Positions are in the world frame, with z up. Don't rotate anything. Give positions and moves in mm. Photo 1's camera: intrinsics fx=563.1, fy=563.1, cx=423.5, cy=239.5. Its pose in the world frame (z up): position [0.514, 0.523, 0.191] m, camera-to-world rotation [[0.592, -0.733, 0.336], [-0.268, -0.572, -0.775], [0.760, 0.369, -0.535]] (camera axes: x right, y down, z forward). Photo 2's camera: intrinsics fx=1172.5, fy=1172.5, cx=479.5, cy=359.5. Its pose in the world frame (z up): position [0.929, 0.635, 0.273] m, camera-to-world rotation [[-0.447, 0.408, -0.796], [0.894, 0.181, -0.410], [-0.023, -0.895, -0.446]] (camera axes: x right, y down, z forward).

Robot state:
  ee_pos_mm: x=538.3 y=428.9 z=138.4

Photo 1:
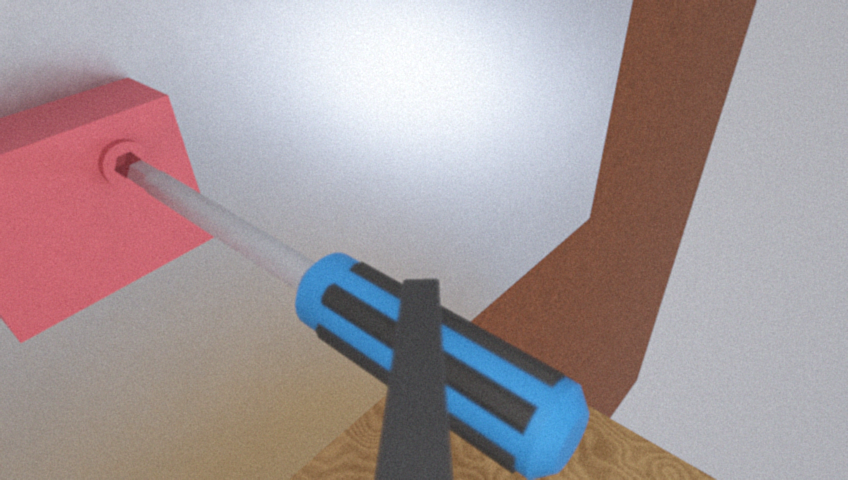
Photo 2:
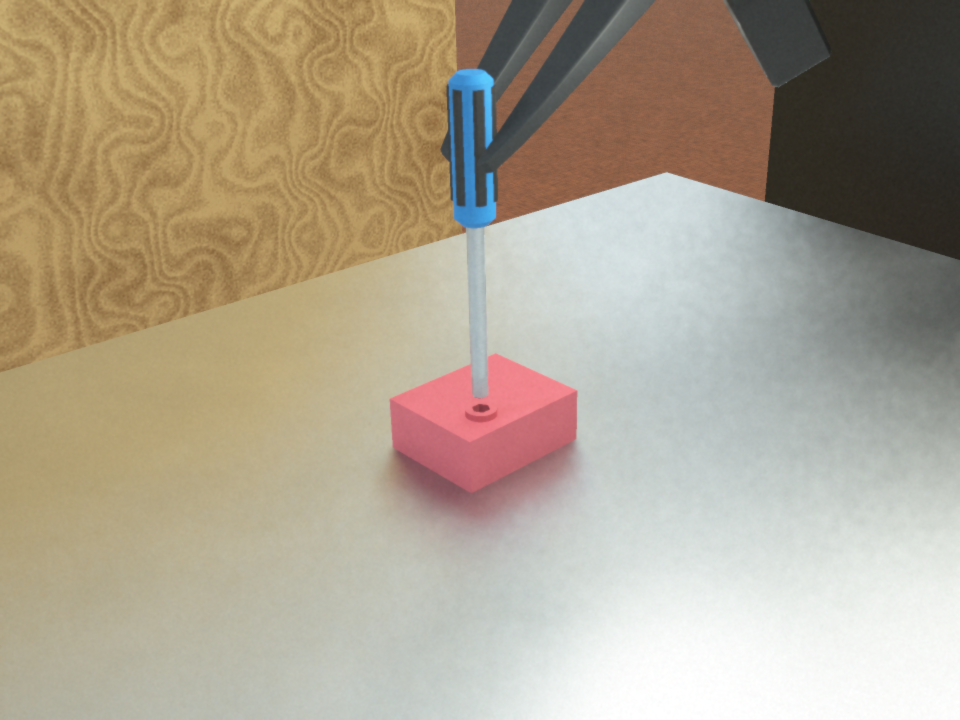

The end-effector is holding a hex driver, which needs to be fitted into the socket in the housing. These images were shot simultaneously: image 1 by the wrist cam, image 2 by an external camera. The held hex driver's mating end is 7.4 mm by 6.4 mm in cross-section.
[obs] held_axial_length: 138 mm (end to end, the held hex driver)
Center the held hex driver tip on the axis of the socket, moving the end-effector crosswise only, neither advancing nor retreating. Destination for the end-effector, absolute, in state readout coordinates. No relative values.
x=538.3 y=429.1 z=138.4
